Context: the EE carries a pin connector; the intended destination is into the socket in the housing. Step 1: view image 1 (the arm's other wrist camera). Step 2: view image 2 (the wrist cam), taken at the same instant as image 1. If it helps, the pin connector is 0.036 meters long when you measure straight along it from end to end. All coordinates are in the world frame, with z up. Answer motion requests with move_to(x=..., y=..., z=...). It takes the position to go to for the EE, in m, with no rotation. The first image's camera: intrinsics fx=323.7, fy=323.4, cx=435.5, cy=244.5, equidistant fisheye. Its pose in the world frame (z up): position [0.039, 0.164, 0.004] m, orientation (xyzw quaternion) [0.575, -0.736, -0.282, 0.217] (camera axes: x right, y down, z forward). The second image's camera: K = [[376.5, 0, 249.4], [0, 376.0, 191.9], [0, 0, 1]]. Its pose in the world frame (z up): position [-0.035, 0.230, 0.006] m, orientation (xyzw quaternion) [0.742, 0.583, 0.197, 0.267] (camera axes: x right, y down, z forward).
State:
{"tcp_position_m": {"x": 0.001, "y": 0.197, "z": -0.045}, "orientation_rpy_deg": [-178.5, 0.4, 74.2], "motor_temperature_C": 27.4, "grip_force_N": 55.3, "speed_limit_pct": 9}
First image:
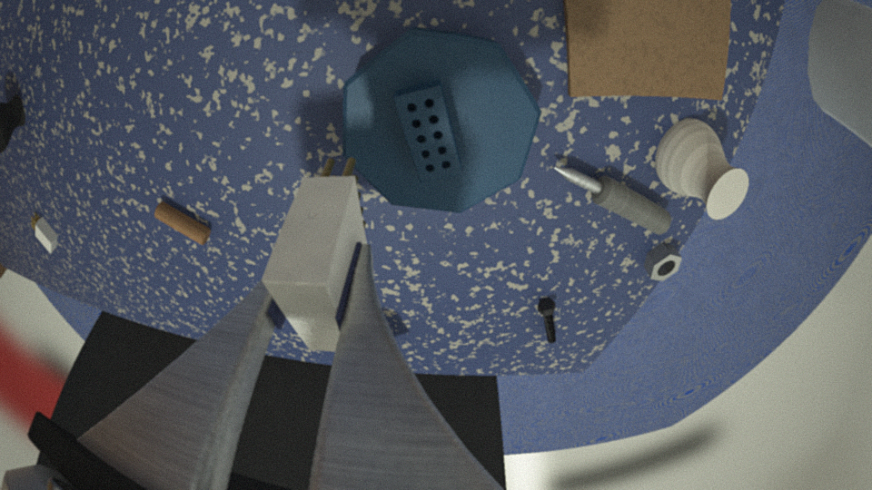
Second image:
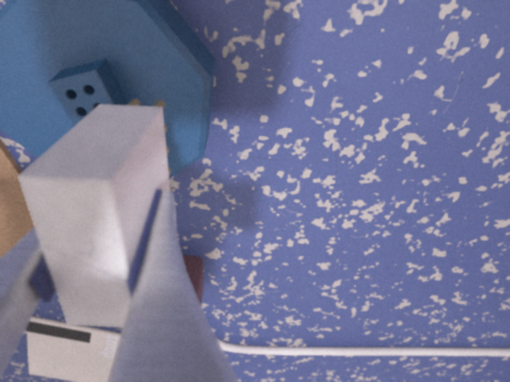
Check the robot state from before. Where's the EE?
{"x": 0.001, "y": 0.197, "z": -0.045}

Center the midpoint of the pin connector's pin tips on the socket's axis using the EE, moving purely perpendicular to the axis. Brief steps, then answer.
Now at {"x": 0.001, "y": 0.197, "z": -0.045}
Move by {"x": 0.001, "y": -0.021, "z": 0.000}
x: 0.001 + 0.001 = 0.002
y: 0.197 - 0.021 = 0.176
z: -0.045 + 0.000 = -0.045
=> move_to(x=0.002, y=0.176, z=-0.045)
